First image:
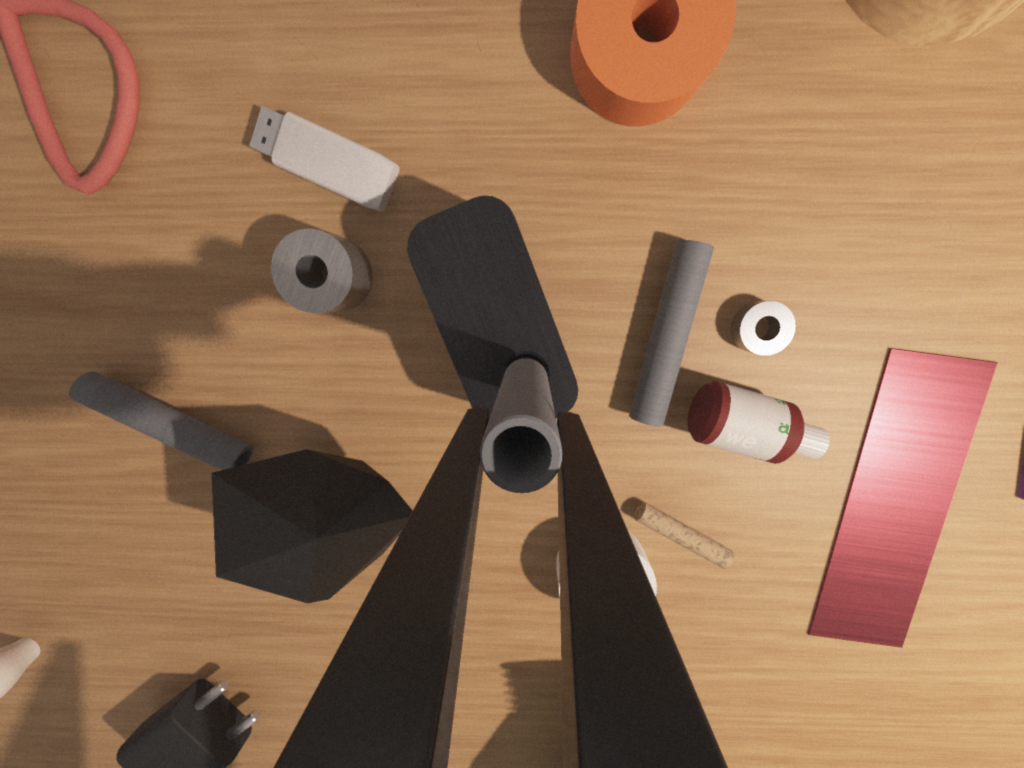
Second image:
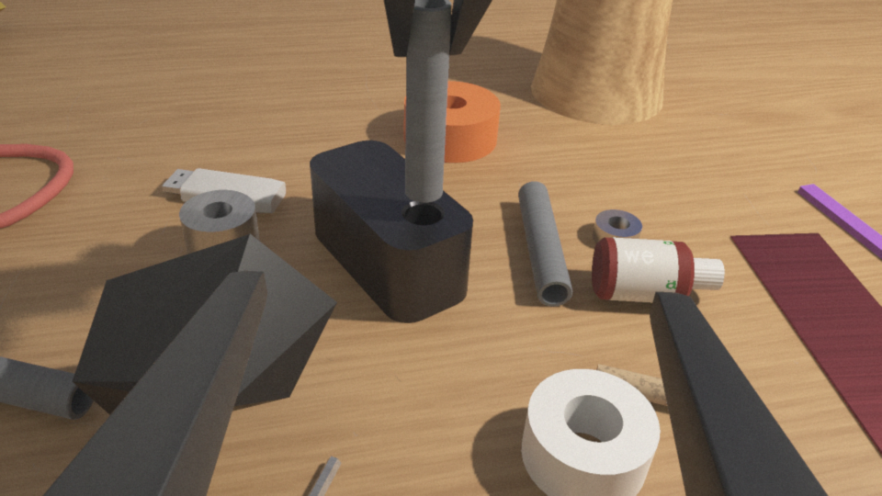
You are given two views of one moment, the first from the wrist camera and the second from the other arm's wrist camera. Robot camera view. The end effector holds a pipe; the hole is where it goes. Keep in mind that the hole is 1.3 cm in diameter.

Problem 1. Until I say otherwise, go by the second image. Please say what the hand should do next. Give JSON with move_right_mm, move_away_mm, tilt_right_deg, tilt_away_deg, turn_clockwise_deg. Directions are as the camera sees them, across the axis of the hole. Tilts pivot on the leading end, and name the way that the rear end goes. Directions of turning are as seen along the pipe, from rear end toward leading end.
{"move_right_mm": 0.0, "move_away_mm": 0.0, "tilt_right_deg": 0, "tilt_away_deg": 0, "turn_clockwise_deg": 0}
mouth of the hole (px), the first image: [525, 375]
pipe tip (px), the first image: [525, 379]
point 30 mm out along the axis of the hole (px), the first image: [525, 394]
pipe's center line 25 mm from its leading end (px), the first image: [524, 398]
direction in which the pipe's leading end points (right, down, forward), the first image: [0.04, -0.19, 0.98]
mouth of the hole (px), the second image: [423, 212]
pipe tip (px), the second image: [423, 191]
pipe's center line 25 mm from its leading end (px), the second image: [425, 126]
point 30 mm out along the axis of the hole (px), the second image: [425, 136]
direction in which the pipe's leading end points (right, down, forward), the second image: [-0.04, 0.78, 0.62]
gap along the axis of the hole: 9 mm
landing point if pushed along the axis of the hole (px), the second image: [423, 212]
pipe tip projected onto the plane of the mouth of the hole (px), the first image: [525, 375]
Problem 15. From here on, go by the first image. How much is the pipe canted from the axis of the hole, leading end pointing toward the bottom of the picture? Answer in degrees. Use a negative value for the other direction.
-0.3
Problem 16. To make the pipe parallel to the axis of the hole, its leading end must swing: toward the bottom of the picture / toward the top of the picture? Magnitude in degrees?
0.3° down
